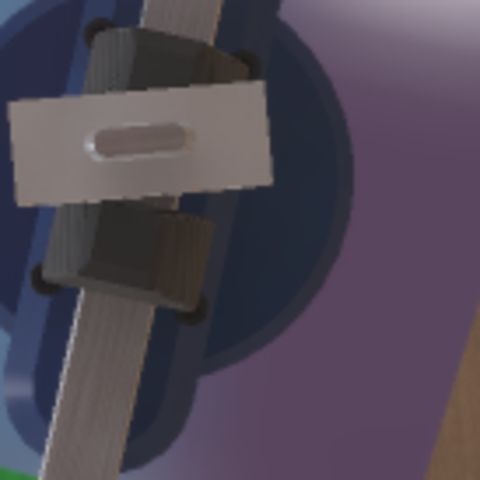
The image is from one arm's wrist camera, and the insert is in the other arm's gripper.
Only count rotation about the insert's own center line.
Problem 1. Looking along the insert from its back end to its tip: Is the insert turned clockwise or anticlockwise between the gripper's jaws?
Clockwise
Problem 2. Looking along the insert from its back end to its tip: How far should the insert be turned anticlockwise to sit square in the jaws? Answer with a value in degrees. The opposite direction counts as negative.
+17
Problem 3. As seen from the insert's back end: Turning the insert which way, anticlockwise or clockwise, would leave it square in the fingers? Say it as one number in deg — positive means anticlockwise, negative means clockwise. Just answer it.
+17
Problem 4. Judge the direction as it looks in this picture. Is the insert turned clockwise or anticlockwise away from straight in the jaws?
Anticlockwise
